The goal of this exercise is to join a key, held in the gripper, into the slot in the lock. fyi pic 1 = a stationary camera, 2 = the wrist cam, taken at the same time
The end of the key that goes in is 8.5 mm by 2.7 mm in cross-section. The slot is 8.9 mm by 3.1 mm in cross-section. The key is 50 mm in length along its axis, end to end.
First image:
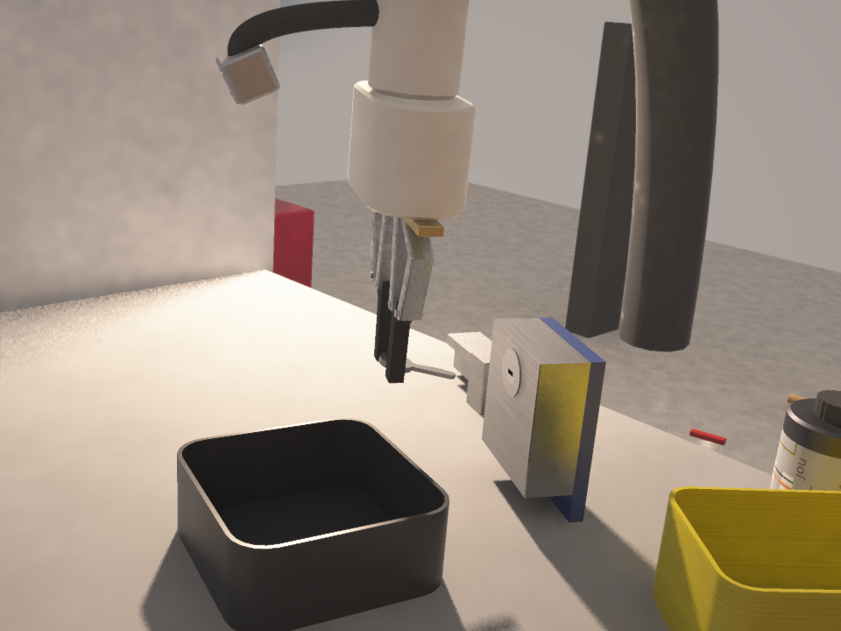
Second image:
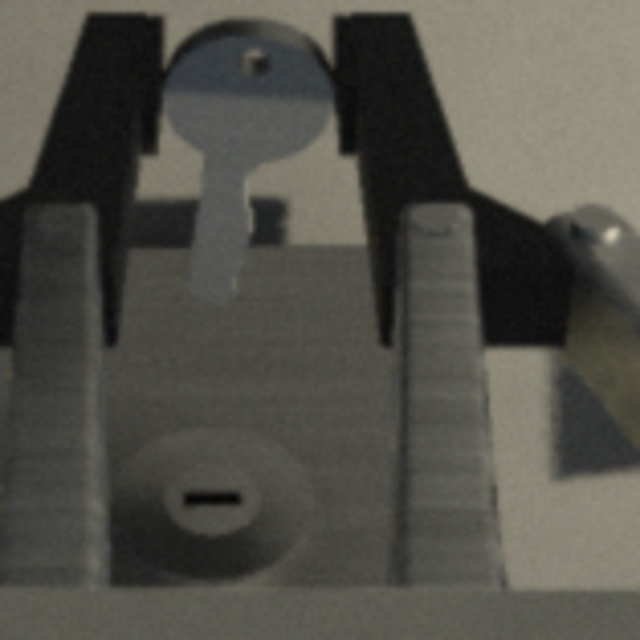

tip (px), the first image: [455, 375]
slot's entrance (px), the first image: [510, 372]
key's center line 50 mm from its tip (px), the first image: [379, 358]
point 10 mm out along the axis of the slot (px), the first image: [495, 373]
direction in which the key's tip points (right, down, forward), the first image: [0.94, 0.23, 0.24]
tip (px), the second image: [215, 297]
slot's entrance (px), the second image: [212, 498]
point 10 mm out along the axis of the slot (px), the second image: [212, 448]
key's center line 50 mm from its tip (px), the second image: [259, 27]
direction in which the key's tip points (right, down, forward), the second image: [-0.12, 0.79, 0.61]
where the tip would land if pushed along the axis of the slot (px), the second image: [215, 493]
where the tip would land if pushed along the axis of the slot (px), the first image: [510, 374]
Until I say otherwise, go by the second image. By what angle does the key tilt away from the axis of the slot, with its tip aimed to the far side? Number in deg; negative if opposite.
+12.5
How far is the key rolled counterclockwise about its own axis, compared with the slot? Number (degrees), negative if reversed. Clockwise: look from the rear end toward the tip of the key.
-3.2
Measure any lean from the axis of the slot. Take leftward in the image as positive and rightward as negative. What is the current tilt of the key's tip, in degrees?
5.8°
